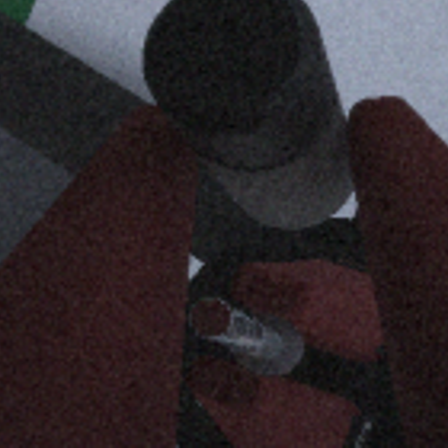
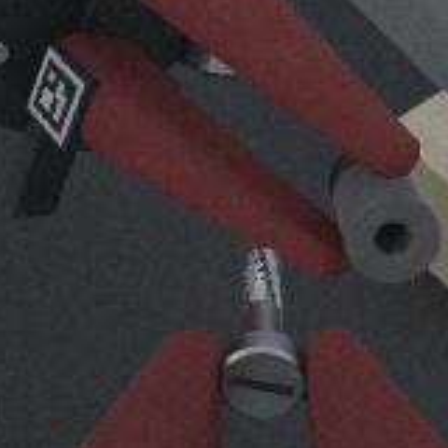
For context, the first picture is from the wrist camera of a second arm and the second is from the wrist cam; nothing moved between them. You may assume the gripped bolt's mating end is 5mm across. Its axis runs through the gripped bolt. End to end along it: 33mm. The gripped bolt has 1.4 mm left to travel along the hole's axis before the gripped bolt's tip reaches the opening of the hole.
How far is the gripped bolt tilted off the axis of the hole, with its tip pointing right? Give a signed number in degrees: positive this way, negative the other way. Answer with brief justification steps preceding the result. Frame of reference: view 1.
Tip at (210,317)
30 mm back along its center line: (265,344)
If it were straight, that would be at (265,344)
The difference has a component of 0.0 px right
At about 7.23 px/mm, that's 0.0 / 7.23 = 0.0 mm
Its tail end leans asin(0.0 / 30) = 0° that way
=> 0

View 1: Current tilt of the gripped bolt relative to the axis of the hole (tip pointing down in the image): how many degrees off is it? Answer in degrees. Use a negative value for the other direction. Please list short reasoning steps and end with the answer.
Tip at (210,317)
30 mm back along its center line: (265,344)
If it were straight, that would be at (265,344)
The difference has a component of 0.0 px down in the image
At about 6.54 px/mm, that's 0.0 / 6.54 = 0.0 mm
Its tail end leans asin(0.0 / 30) = 0° that way
=> 0

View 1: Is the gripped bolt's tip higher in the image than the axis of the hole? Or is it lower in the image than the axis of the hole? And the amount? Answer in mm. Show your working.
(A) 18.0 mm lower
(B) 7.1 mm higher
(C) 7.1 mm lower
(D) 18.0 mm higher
Tip at (210,317), hole at (292,168)
Gap along the axis ≈ 1.4 mm
Pushed straight in, it lands at (207,316)
Its miss has a component of 152.6 px down in the image
Scale that way ≈ 8.49 px/mm
Offset = 152.6 / 8.49 = 18.0 mm
=> A
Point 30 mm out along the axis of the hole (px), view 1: (327,229)
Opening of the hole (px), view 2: (394,241)
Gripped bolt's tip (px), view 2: (263,261)
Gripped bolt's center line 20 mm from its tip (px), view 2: (262,326)
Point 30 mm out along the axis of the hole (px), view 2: (440,338)
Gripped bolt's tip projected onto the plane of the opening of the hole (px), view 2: (263,257)
